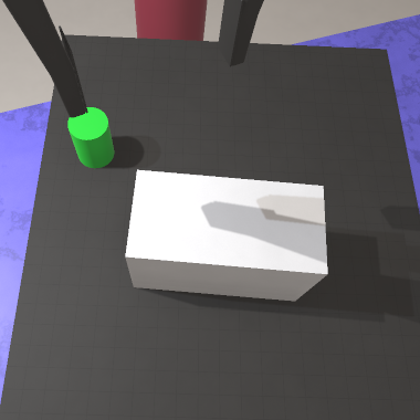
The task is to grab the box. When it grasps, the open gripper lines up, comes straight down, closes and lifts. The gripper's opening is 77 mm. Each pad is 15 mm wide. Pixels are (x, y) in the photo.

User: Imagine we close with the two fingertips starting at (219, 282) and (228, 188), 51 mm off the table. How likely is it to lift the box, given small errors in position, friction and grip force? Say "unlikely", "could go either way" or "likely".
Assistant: likely
